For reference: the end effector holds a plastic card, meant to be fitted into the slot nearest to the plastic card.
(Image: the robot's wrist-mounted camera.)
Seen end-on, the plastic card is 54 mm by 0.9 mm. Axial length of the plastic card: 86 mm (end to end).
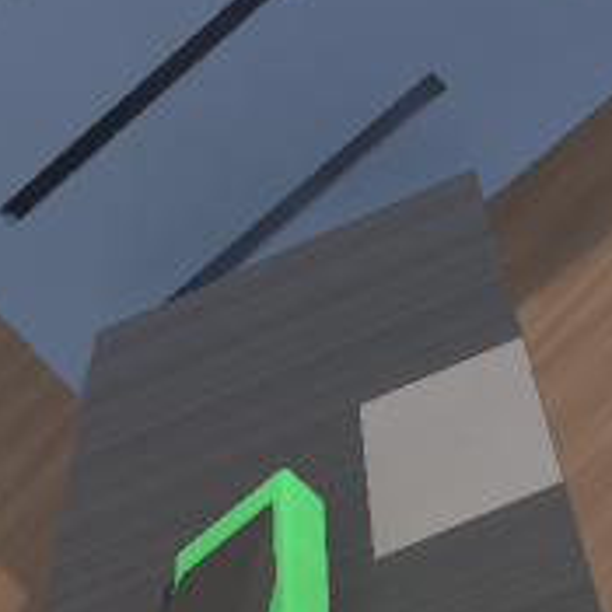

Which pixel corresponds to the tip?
[284, 253]
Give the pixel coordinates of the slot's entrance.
[281, 216]
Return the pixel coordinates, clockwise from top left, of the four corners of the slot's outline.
[119, 340], [432, 70], [448, 88], [135, 356]
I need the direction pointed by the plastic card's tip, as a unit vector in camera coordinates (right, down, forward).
[-0.05, -0.29, 0.95]
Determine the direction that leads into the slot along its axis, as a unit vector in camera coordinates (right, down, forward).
[0.04, -0.18, 0.98]
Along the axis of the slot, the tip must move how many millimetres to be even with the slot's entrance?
4.2 mm
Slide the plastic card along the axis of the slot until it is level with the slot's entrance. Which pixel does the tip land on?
[287, 241]
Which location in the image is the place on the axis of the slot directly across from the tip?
[278, 227]
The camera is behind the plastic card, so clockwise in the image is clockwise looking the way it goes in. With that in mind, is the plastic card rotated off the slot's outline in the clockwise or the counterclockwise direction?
It's rotated off in the clockwise direction.
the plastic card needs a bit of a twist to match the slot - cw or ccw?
ccw
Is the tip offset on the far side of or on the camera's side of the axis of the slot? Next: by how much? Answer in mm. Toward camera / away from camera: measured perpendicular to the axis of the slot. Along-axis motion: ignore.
3.2 mm to the far side
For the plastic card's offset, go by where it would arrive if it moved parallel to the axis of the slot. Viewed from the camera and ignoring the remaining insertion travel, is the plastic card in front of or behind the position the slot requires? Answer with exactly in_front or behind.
behind
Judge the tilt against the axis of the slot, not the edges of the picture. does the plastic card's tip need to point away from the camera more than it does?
yes
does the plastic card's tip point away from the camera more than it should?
no
